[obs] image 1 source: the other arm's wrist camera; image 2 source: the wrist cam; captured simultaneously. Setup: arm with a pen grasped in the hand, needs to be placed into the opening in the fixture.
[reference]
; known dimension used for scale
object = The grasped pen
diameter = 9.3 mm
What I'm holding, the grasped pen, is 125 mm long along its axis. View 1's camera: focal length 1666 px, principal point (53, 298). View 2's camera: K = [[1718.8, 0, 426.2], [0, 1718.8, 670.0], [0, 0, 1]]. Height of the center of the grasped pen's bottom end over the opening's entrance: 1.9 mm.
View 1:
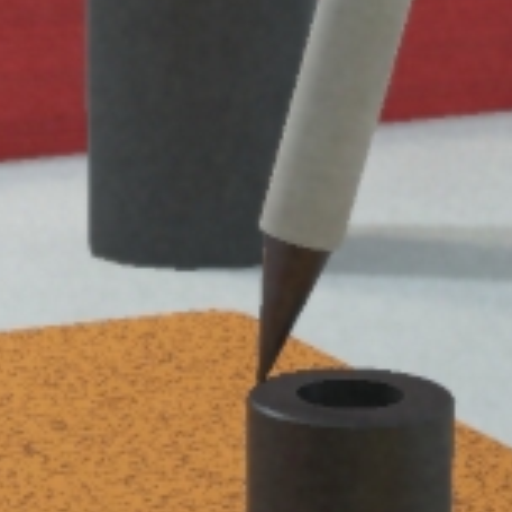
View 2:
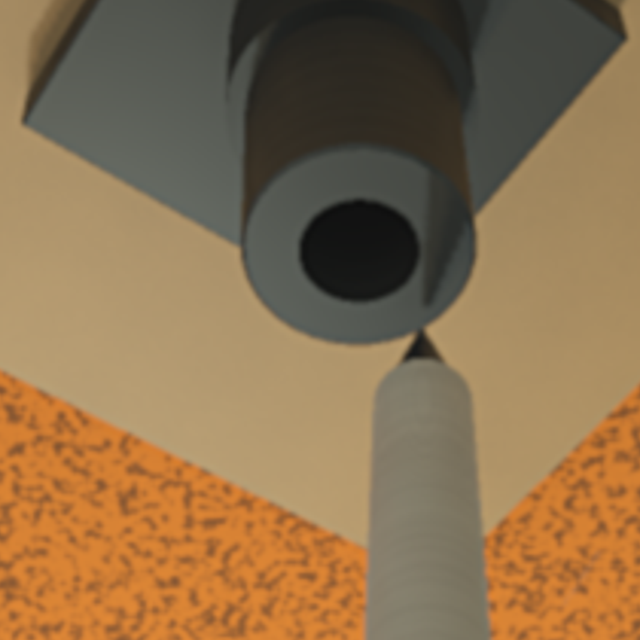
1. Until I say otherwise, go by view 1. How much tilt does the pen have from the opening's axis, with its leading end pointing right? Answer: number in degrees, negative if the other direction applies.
-14

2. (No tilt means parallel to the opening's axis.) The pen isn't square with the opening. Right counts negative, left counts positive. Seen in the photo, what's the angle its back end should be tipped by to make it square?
14°

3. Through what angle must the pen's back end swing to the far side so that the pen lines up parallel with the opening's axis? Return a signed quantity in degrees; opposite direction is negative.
3

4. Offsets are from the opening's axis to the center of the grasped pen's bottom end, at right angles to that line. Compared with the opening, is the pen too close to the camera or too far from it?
Too close

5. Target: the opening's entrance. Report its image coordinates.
(350, 393)

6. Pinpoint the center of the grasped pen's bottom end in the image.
(260, 382)

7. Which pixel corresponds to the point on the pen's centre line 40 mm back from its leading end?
(356, 29)

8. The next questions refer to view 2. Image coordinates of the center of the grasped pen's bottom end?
(421, 333)

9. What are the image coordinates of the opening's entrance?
(359, 252)

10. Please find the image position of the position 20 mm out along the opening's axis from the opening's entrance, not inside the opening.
(365, 381)

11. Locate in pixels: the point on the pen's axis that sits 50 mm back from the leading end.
(426, 587)

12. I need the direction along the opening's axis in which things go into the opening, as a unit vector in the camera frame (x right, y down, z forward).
[-0.05, -0.74, 0.67]

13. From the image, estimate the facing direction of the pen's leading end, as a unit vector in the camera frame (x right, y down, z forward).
[-0.01, -0.55, 0.83]

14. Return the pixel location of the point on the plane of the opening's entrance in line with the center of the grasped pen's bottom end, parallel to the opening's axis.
(420, 321)

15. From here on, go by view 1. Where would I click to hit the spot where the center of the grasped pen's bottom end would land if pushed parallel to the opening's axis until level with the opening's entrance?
(260, 399)
